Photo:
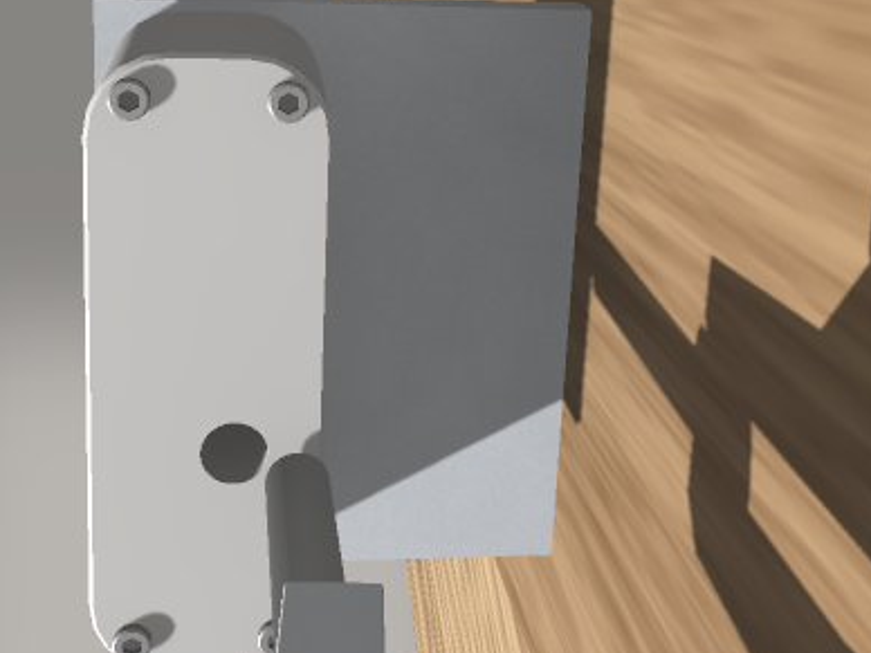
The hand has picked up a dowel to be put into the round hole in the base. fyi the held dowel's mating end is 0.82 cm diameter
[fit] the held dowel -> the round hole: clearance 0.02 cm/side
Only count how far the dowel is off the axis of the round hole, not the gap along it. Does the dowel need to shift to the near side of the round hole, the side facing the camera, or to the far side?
near

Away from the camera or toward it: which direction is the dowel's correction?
Toward the camera.

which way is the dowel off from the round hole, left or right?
right

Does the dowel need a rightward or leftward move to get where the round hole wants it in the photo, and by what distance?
Leftward, 8 mm

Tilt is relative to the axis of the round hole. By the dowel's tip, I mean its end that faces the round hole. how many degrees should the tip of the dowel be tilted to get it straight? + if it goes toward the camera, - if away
+2°
